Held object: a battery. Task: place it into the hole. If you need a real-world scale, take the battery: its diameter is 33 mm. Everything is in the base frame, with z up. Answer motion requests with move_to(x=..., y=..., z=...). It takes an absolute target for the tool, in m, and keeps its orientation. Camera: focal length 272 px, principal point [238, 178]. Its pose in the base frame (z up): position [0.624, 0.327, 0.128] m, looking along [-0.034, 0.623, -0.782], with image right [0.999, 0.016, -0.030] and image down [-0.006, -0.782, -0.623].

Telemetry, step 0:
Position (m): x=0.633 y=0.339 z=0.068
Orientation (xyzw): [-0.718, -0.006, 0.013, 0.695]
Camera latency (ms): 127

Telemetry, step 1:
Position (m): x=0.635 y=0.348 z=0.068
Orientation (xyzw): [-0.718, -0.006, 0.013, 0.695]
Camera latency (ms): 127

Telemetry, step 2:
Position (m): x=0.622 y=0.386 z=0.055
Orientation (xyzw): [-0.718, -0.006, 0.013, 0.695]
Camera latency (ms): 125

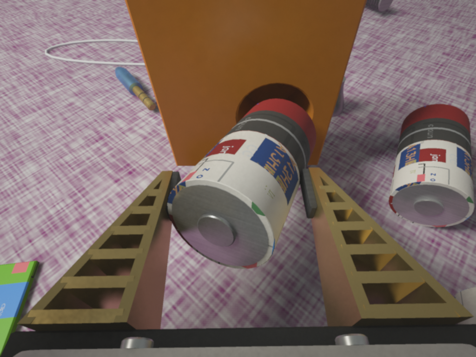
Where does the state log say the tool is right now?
x=0.622 y=0.386 z=0.055

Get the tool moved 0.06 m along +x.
move_to(x=0.682, y=0.386, z=0.055)

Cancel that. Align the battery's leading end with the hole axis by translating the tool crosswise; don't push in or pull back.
move_to(x=0.621, y=0.386, z=0.056)

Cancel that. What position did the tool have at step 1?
x=0.635 y=0.348 z=0.068
